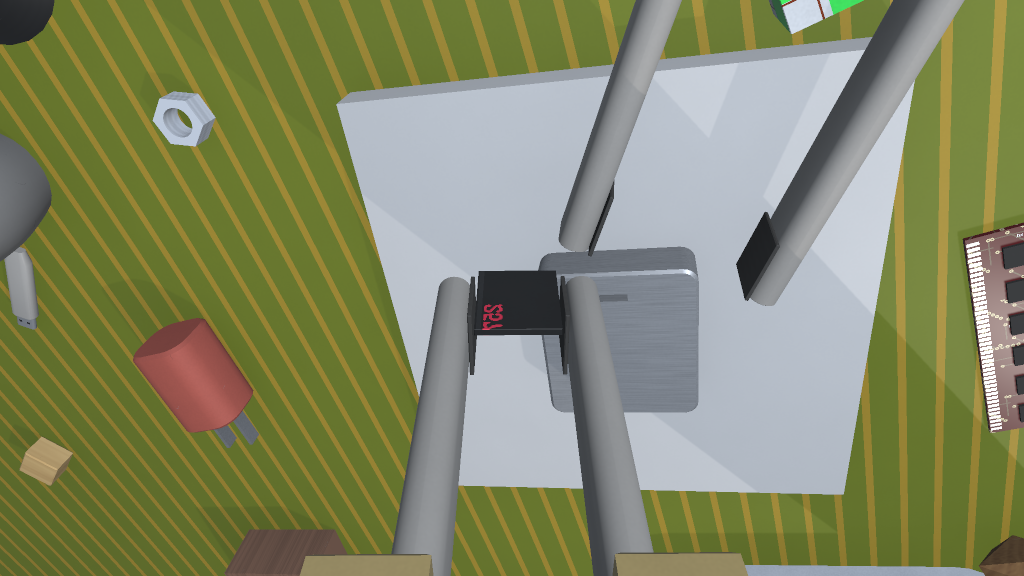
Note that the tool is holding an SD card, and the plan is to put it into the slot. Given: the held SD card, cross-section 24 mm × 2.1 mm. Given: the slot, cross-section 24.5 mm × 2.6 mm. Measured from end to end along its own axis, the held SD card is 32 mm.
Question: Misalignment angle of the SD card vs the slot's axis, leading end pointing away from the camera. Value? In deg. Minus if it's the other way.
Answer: 3
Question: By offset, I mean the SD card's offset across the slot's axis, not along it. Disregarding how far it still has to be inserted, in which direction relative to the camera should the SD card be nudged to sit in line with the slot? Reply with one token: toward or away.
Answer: away
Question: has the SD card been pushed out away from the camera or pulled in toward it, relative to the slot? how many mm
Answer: pulled in toward the camera, 9.5 mm
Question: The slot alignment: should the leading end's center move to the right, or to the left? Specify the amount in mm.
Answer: 24.2 mm right
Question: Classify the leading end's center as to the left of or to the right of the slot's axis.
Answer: left
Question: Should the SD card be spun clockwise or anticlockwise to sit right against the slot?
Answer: anticlockwise
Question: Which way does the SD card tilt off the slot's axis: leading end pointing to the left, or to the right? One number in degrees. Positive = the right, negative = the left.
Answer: -9
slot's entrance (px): (589, 298)
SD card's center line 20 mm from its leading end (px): (517, 308)
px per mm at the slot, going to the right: 3.1
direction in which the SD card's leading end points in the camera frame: [0.00, -0.52, 0.85]
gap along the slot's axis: 7.6 mm
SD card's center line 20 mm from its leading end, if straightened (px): (507, 309)
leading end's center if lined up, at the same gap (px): (588, 312)
